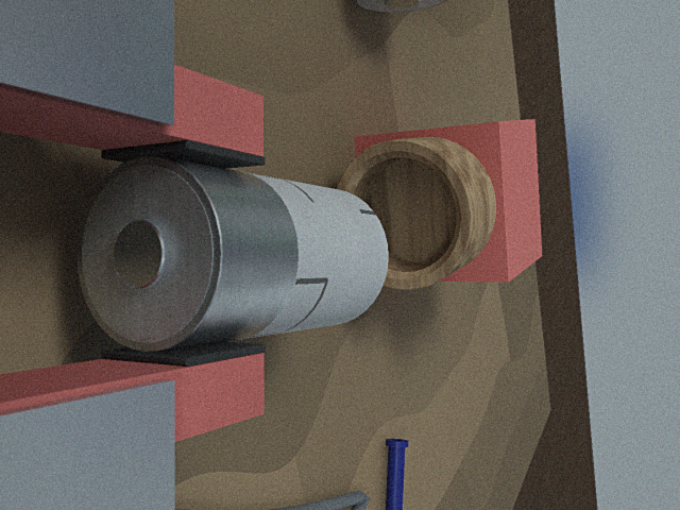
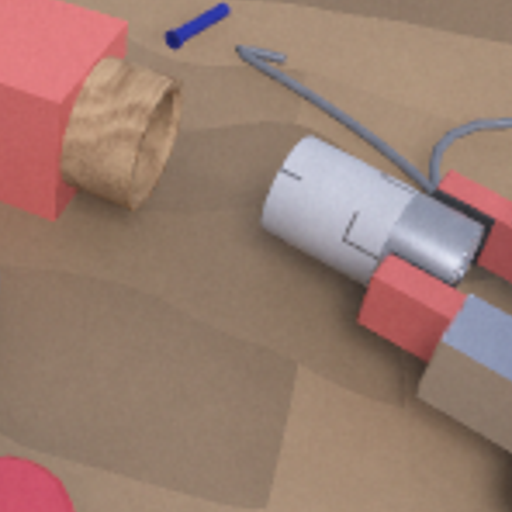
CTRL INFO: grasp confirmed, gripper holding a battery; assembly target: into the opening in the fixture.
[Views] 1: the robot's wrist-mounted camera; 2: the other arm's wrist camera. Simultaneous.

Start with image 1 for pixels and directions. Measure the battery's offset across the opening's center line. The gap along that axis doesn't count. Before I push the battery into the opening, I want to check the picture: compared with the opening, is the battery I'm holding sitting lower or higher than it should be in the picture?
lower

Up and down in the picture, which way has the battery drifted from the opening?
Down

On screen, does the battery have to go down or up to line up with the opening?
Up

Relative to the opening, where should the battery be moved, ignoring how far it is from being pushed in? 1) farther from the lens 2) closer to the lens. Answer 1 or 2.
2

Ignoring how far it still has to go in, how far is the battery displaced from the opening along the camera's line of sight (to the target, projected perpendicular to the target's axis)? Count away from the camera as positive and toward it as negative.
+1.3 mm

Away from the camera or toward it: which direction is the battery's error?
Away from the camera.

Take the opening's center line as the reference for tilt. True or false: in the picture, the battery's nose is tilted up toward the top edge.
False
